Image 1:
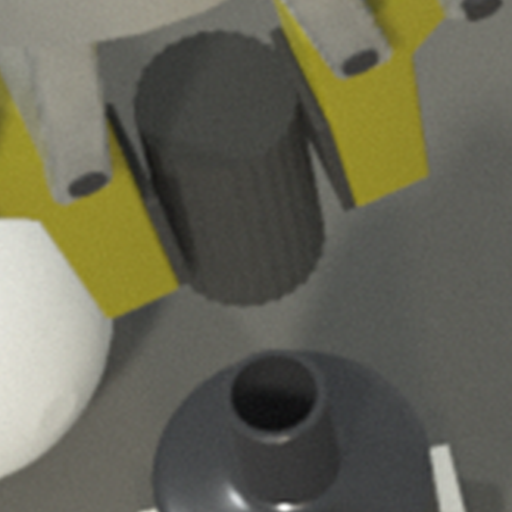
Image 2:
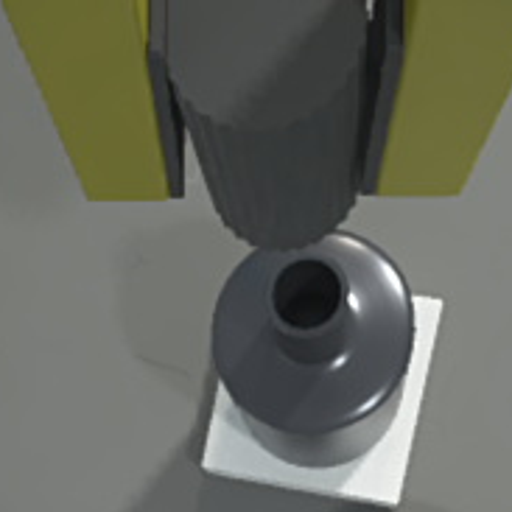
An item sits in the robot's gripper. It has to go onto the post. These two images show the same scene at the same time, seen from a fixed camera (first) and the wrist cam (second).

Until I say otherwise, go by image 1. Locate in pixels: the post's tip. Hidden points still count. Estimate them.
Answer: (273, 393)

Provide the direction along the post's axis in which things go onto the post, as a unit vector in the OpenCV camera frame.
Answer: [-0.02, 0.41, 0.91]

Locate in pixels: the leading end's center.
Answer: (247, 239)

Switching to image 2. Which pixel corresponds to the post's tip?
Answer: (306, 294)

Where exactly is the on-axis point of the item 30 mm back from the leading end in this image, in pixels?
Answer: (264, 34)

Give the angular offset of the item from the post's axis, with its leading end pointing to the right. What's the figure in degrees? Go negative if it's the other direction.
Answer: 0

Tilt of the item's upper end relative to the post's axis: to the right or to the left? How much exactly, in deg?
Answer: 0 degrees

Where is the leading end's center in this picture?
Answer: (285, 172)

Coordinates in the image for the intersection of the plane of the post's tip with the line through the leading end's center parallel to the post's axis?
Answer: (302, 283)

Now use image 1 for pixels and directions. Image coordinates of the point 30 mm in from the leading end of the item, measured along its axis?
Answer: (217, 107)

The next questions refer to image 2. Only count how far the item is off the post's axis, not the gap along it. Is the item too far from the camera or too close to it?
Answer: Too far from the camera, by 1.9 mm.

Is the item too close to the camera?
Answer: No.

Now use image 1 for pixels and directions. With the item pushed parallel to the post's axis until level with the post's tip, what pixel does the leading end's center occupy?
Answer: (284, 402)

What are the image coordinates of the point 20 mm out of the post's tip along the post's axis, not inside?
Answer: (256, 317)

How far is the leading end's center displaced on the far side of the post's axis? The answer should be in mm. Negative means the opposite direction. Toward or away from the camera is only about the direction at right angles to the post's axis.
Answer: -1.6

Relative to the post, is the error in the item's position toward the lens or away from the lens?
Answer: Toward the lens
